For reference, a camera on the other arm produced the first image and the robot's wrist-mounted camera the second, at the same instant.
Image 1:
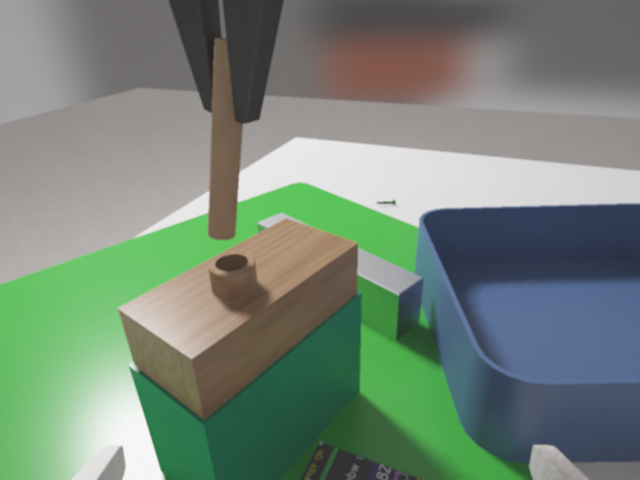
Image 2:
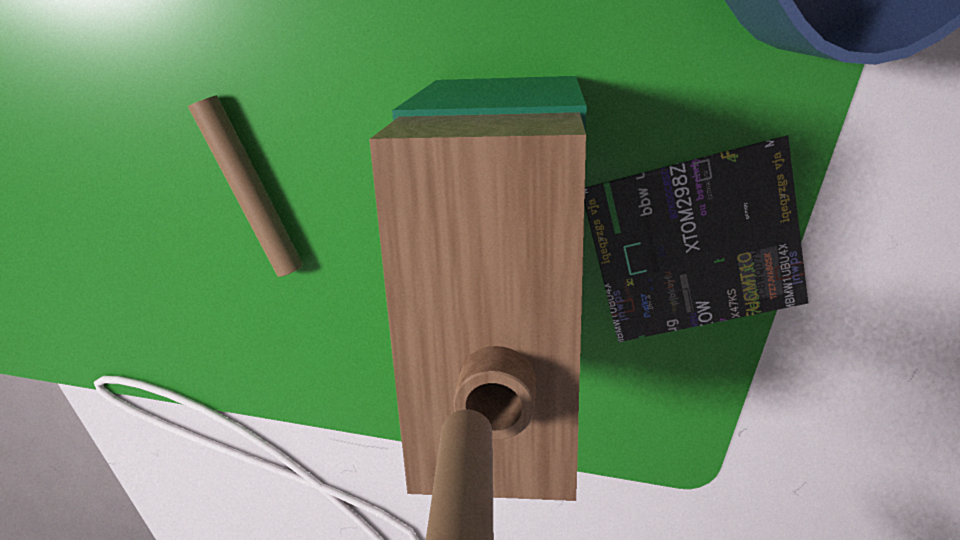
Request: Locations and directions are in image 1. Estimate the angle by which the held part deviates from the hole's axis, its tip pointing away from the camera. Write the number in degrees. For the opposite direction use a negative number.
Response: -1

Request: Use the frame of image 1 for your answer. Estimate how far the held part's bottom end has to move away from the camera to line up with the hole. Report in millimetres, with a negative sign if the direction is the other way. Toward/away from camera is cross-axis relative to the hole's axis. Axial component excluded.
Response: -4

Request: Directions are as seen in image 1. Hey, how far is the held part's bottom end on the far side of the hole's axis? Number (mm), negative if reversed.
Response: 4

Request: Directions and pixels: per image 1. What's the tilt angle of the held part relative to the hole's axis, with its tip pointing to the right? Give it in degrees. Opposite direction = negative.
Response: -10

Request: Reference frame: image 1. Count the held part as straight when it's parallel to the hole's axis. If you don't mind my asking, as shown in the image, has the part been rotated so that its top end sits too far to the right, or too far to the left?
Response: Its top end sits 10° too far to the right.
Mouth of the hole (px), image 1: [231, 262]
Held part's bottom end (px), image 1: [221, 234]
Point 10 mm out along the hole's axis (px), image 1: [228, 238]
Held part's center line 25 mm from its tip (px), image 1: [225, 168]
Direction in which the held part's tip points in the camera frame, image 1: [-0.13, 0.90, 0.42]
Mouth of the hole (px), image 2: [493, 407]
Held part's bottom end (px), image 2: [466, 432]
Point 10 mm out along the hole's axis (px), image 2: [489, 436]
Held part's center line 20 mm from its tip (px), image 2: [463, 491]
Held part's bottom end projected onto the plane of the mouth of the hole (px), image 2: [472, 403]
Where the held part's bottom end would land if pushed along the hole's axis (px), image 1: [225, 257]
